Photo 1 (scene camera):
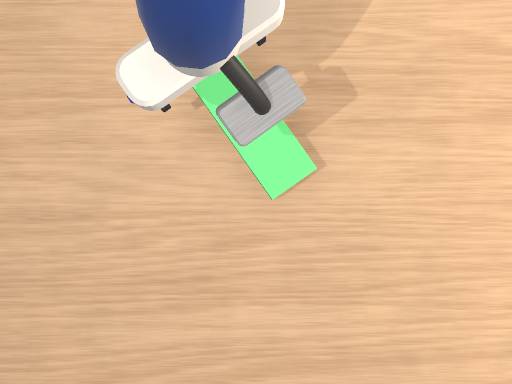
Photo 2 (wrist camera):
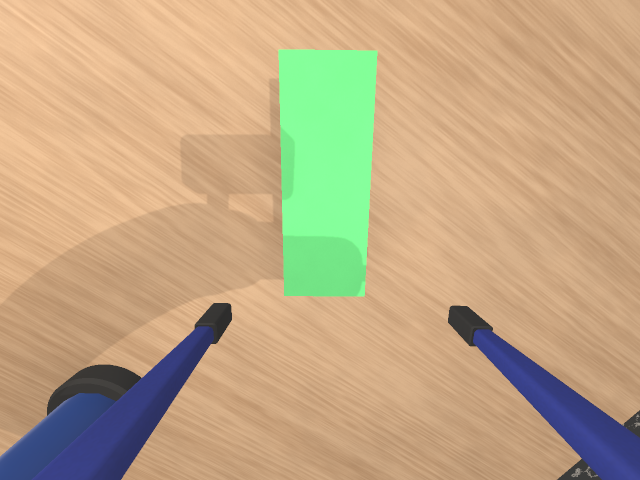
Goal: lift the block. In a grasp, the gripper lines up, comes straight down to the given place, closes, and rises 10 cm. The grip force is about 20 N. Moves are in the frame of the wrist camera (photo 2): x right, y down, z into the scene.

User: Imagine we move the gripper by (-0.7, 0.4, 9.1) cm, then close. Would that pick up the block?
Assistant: No.

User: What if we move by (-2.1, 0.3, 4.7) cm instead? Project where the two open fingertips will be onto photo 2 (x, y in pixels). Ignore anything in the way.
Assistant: (224, 296) and (377, 297)

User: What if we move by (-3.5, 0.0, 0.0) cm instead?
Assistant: (153, 311) and (370, 314)

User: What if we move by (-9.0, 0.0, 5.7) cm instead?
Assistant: (127, 288) and (272, 289)

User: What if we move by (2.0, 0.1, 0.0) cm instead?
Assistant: (276, 315) and (491, 317)
